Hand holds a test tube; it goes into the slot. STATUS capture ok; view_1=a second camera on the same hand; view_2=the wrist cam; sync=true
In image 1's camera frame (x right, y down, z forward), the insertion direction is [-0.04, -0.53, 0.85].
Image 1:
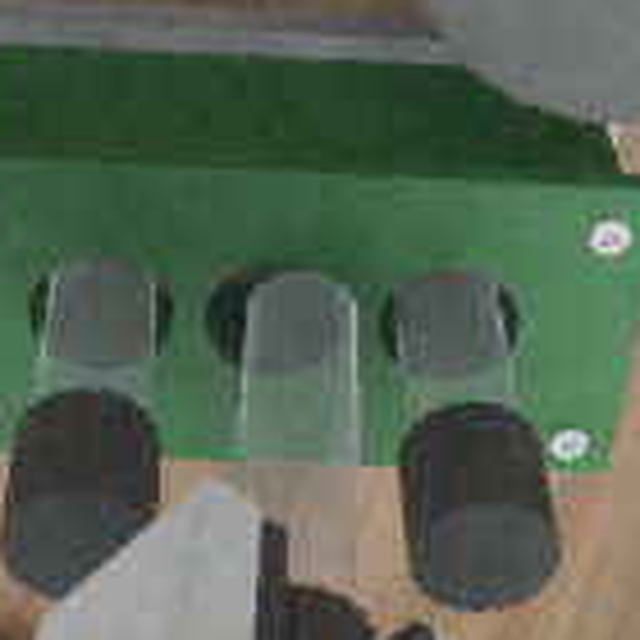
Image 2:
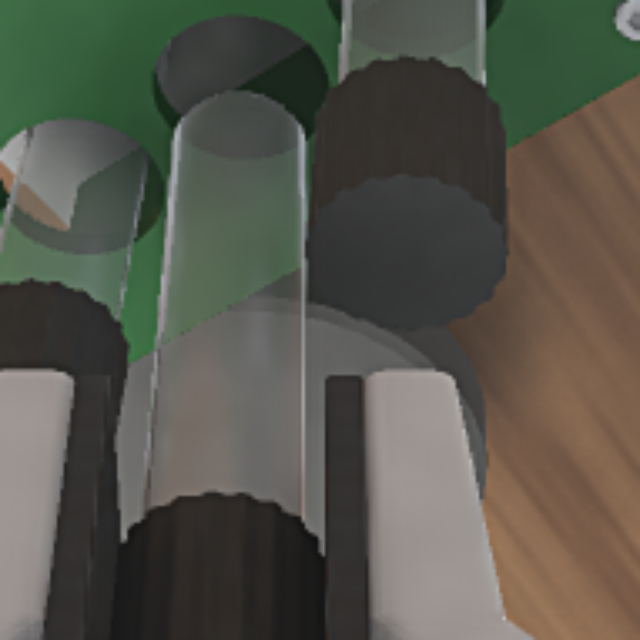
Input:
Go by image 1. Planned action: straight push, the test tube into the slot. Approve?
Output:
No. Tilt the test tube's rear end 2 degrees right and 2 degrees to the far side, pivoting on its tip. Move the test tube 2.8 mm left and 2.9 mm to the far side. Then slide it straight in.
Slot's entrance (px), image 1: (276, 320)
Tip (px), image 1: (302, 309)
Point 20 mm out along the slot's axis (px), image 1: (279, 448)
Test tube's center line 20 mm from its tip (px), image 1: (298, 433)
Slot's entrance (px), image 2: (240, 88)
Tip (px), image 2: (239, 140)
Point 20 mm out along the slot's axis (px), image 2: (219, 242)
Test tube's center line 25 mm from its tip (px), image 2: (230, 342)
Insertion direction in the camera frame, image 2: [0.06, -0.50, 0.86]
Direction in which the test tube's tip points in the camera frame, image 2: [0.00, -0.50, 0.86]
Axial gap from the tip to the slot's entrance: 1.9 mm
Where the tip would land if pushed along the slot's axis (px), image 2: (241, 126)
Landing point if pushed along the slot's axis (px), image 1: (301, 297)
